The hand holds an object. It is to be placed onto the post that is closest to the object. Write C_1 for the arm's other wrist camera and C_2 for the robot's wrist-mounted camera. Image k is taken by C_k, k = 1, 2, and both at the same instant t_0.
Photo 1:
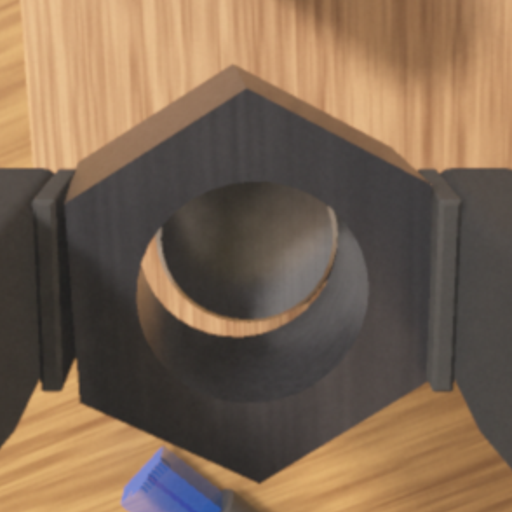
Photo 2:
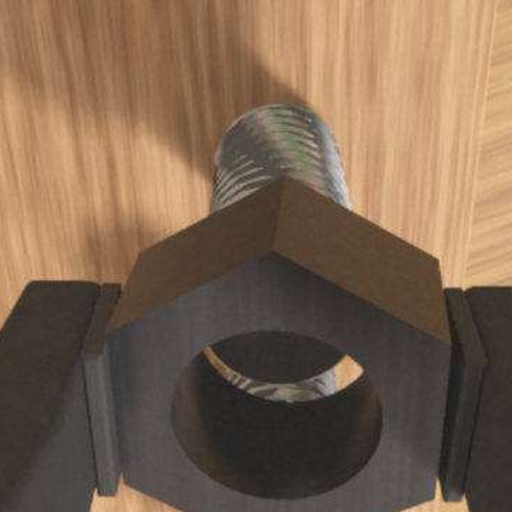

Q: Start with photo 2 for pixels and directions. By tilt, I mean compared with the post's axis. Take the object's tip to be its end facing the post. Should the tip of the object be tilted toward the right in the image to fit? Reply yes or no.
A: no
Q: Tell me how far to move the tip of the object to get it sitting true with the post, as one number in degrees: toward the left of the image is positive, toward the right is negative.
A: 5°
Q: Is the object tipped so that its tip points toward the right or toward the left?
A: Its tip points toward the right.
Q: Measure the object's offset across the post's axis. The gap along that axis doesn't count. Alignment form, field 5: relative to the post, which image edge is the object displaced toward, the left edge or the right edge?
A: Right edge
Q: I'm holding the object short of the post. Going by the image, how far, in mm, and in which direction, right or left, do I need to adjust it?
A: 0.9 mm, left
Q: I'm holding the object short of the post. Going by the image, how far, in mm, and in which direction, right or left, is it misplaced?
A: 0.9 mm, right
